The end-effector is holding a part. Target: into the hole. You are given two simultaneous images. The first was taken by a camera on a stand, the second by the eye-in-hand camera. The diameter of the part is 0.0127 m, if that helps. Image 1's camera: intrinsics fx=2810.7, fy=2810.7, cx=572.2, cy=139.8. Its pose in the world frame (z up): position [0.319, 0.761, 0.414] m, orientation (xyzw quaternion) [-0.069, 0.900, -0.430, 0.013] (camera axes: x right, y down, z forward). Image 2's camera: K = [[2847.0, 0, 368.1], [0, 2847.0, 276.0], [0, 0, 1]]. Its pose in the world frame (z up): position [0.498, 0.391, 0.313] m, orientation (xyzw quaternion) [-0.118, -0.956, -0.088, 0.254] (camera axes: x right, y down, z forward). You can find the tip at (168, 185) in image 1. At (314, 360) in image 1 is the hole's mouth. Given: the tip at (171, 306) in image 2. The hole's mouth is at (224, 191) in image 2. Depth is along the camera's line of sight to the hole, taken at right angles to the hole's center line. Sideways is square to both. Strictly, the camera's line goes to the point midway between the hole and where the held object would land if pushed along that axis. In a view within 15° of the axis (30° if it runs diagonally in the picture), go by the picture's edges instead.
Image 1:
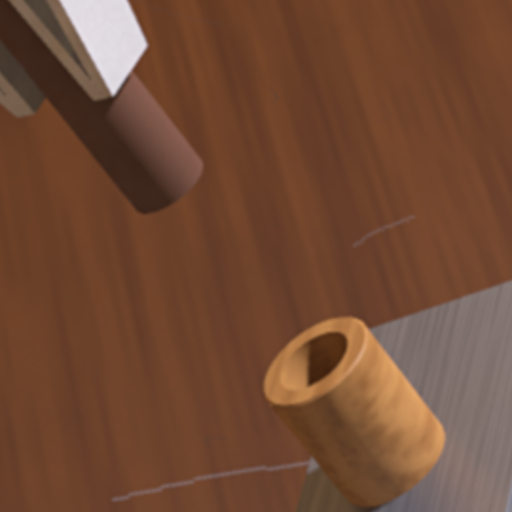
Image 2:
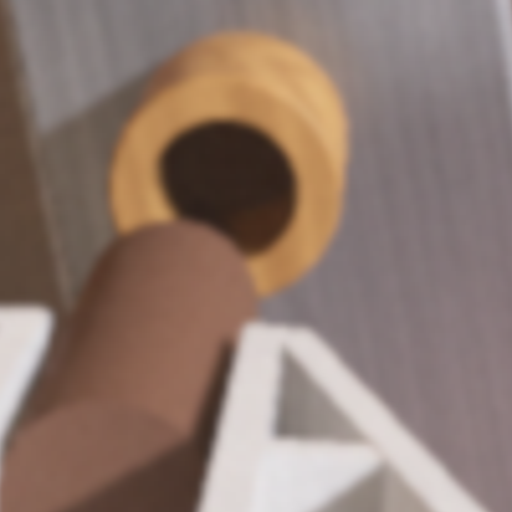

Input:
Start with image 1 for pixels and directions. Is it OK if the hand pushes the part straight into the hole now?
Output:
Not yet. Shift the part 1 mm to the right and 1 mm nearer to the camera. Then guide it straight in.
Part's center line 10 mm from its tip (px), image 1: (132, 138)
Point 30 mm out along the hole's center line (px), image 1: (211, 230)
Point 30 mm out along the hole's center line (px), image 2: (200, 273)
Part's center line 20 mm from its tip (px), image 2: (146, 381)
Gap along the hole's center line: 40 mm
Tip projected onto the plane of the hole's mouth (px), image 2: (208, 191)
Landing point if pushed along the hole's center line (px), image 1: (307, 361)
